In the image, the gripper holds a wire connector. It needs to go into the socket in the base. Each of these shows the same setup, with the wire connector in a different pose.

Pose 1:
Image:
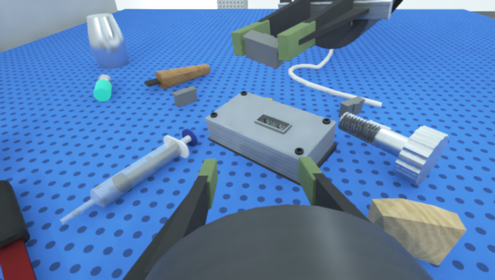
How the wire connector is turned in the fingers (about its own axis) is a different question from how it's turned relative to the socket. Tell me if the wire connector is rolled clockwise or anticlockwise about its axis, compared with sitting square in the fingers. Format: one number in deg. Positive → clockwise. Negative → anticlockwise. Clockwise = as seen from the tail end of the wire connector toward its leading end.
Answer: 1
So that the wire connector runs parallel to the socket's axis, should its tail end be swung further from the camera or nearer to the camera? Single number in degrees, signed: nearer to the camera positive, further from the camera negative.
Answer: -11
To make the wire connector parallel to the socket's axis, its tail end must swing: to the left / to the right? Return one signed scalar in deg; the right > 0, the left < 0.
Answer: -3
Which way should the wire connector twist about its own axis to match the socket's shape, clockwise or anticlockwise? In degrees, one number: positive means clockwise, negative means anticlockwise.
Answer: 2
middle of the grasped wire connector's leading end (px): (264, 60)
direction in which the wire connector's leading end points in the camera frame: [0.05, 0.61, 0.79]
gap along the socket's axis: 48.9 mm

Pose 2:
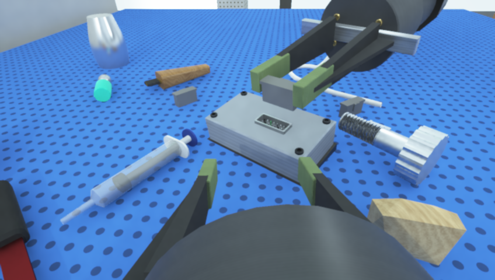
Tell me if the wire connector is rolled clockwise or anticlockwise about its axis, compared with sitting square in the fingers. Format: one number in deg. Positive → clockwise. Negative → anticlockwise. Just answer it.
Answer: -3
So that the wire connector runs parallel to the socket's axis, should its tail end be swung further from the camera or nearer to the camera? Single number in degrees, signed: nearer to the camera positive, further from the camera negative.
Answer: 0
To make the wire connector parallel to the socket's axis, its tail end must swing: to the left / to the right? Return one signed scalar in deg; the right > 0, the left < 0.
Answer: 0
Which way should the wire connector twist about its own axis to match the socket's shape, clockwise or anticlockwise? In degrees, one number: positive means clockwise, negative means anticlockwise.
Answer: 0
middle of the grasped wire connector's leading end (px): (280, 103)
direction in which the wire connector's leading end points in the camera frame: [0.10, 0.75, 0.66]
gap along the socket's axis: 26.1 mm

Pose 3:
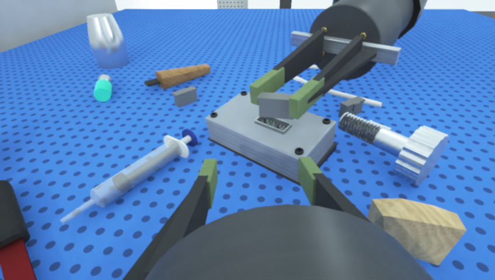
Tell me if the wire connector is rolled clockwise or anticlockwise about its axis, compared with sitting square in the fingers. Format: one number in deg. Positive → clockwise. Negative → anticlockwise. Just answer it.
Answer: -25
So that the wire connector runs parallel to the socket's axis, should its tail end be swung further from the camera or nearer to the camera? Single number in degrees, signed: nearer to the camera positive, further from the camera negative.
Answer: 5
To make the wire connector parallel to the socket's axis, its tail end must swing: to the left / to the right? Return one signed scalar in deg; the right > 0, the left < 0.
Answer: -3
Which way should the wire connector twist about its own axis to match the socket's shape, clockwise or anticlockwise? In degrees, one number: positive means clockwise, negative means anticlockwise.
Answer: 25
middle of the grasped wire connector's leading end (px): (276, 115)
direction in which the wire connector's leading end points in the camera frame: [0.05, 0.80, 0.59]
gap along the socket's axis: 12.6 mm

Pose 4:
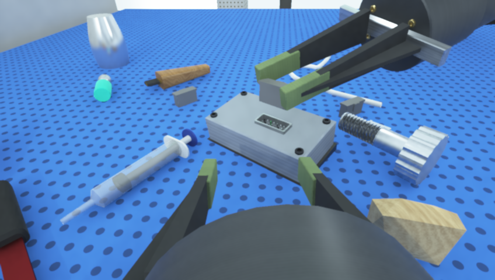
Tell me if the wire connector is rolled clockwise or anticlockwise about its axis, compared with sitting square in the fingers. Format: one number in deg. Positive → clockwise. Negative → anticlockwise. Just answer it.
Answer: -19
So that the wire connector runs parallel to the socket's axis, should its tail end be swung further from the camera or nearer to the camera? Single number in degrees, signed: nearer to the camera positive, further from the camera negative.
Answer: 11
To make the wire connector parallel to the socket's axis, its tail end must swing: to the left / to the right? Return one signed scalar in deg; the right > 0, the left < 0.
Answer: -5
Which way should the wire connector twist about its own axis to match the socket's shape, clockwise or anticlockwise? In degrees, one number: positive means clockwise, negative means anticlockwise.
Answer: -4
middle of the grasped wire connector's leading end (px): (275, 103)
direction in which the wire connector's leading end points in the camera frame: [-0.01, 0.86, 0.51]
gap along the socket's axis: 18.6 mm

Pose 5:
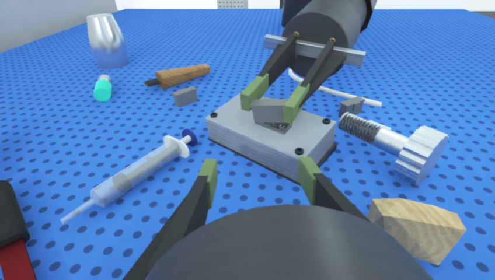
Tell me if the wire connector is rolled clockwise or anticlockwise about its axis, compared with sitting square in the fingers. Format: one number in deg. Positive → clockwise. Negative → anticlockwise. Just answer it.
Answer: -11
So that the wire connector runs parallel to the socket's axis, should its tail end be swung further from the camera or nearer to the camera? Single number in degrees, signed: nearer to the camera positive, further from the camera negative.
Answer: 4
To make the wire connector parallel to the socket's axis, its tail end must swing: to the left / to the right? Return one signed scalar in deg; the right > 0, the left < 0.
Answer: 5
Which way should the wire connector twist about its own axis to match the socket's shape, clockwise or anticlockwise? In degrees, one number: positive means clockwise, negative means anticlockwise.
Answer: 22
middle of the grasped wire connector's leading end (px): (271, 119)
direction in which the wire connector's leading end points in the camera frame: [0.18, 0.78, 0.59]
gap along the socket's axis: 3.4 mm

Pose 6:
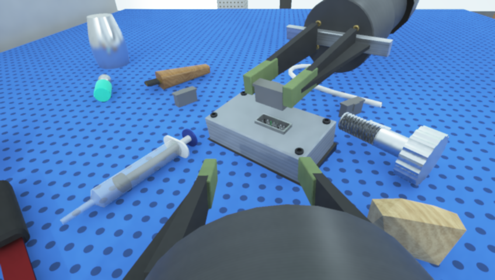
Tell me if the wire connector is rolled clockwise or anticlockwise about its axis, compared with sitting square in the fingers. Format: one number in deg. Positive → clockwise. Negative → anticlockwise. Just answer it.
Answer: 0
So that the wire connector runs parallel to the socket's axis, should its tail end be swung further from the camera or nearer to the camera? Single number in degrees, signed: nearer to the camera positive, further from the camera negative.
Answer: 0
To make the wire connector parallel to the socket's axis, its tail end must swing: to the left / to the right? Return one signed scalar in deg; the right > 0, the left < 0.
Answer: 0
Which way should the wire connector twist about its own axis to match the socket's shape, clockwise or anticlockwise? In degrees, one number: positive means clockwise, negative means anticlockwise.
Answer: 0
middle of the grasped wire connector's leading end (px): (271, 103)
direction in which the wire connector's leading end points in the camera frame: [0.10, 0.75, 0.66]
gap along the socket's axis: 16.5 mm

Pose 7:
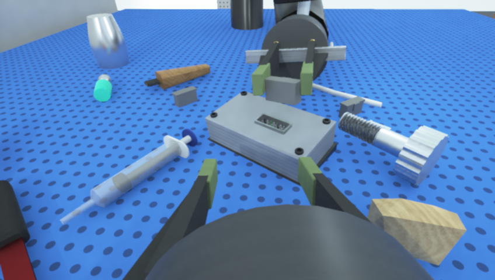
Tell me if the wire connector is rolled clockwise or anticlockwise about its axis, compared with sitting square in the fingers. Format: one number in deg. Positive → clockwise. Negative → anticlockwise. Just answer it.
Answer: 28
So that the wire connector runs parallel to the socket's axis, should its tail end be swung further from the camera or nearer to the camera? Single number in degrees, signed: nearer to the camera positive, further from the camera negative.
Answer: 13
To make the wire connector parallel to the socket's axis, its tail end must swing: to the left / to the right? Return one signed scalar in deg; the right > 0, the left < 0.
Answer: 0
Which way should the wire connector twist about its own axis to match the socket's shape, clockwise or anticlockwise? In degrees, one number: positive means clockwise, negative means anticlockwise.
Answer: 0
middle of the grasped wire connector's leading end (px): (282, 101)
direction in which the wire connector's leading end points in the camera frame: [0.08, 0.88, 0.46]
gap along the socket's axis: 21.9 mm

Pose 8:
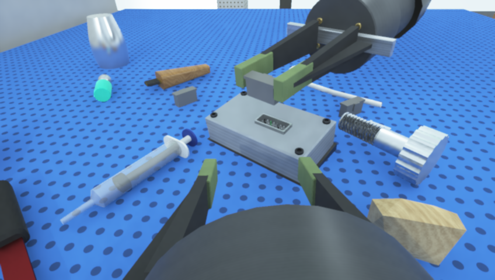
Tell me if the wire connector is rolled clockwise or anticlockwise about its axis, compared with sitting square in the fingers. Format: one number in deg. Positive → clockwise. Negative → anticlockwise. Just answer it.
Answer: 0
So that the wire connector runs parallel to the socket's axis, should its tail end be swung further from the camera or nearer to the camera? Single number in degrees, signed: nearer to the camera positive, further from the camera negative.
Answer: 0
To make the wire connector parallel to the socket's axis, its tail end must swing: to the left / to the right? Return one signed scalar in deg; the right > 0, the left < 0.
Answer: 0
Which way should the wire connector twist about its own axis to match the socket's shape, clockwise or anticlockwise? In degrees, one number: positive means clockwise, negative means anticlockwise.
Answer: -3
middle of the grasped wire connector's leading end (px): (264, 97)
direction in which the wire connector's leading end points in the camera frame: [0.10, 0.75, 0.66]
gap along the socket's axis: 25.7 mm
